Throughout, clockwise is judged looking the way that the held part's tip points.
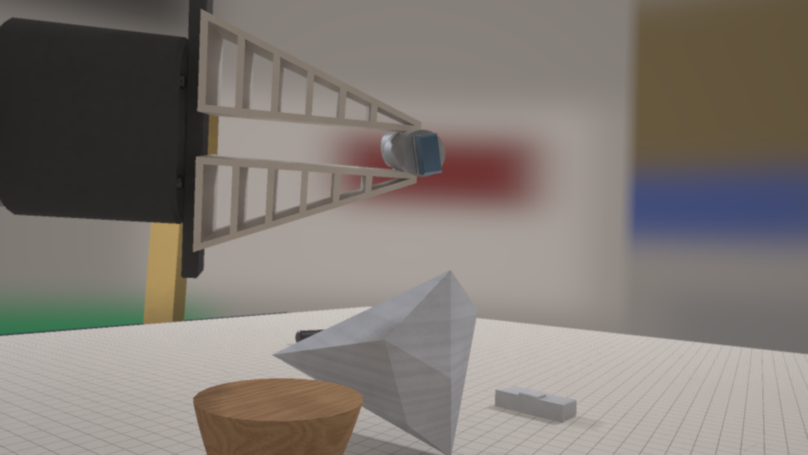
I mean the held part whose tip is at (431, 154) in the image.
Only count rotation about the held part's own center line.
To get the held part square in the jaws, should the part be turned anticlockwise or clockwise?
Anticlockwise
